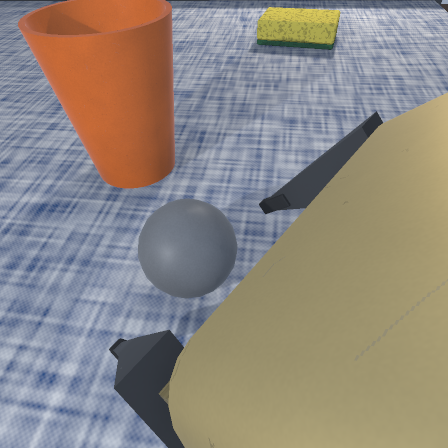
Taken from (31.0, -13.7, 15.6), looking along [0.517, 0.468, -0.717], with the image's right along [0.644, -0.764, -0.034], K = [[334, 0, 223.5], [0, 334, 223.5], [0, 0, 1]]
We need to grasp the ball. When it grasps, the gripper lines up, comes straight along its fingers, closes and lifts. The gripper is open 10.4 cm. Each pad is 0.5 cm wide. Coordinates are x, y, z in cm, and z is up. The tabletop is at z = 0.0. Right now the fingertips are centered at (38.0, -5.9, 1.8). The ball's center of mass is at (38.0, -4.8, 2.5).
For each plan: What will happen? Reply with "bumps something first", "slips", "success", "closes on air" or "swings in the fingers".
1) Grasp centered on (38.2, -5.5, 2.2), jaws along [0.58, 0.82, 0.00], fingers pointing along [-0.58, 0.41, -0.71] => success
